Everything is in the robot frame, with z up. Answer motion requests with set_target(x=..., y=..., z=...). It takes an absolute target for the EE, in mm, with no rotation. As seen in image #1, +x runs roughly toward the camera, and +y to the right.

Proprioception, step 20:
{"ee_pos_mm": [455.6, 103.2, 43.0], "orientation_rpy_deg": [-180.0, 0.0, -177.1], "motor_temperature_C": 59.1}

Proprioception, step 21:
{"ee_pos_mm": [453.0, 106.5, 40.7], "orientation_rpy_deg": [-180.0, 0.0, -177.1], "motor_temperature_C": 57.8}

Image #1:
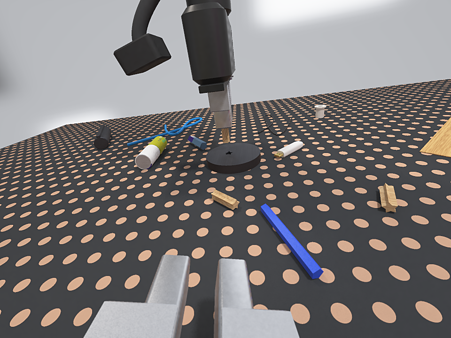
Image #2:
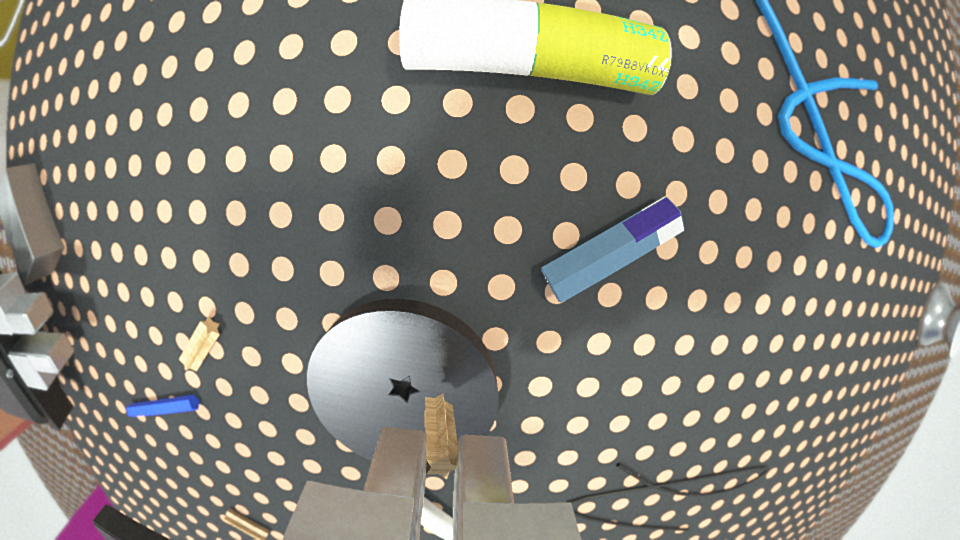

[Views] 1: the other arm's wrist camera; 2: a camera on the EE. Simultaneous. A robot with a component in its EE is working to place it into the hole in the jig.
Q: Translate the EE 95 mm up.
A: set_target(x=453.0, y=106.5, z=135.7)

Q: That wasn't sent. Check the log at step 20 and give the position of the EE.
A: [455.6, 103.2, 43.0]
